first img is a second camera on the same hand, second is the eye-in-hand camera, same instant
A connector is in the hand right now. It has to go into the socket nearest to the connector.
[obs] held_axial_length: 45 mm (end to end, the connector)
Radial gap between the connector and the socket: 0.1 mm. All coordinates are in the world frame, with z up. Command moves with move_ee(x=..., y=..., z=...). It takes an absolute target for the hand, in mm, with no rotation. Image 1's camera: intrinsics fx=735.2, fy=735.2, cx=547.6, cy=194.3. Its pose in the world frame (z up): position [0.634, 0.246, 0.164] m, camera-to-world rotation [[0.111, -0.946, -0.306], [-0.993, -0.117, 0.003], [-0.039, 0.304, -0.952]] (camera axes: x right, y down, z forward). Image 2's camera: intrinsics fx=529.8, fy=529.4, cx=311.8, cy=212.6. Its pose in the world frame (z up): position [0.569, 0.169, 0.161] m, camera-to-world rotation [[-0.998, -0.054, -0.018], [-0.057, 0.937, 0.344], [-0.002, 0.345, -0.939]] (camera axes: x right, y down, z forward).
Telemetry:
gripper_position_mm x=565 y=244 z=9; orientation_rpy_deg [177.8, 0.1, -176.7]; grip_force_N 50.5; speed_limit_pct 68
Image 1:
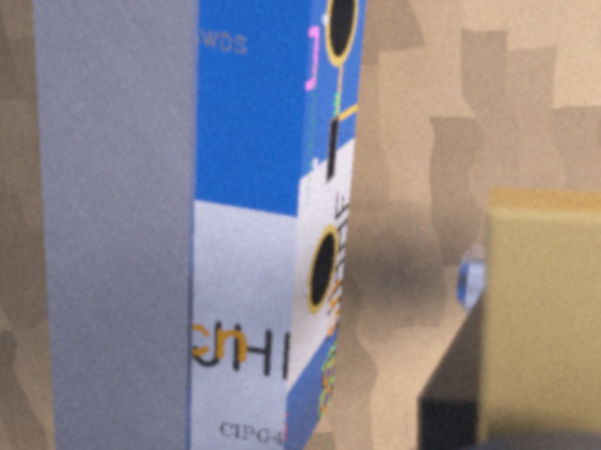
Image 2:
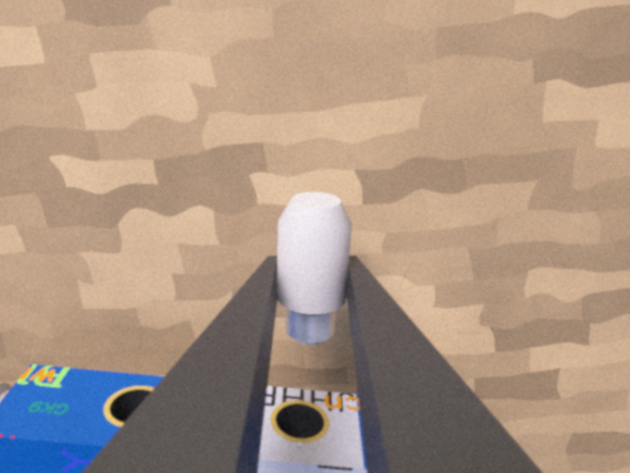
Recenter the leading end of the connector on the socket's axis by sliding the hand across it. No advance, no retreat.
move_ee(x=565, y=244, z=15)

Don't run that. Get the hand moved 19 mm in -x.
move_ee(x=546, y=244, z=9)

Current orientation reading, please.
[177.8, 0.1, -176.7]
